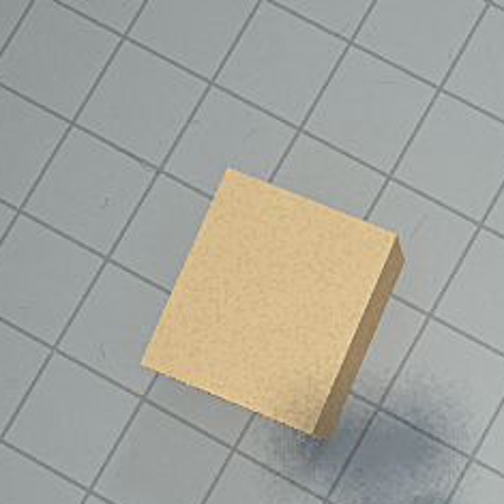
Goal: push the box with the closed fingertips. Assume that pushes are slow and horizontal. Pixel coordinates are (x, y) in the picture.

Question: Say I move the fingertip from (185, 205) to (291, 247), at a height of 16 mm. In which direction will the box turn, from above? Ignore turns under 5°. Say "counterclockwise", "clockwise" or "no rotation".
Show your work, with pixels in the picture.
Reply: In the picture, it goes mostly right.
The center of mass is at (279, 309).
The push's line passes above the center of mass.
Pushing right, above the center of mass, turns it clockwise.
Answer: clockwise
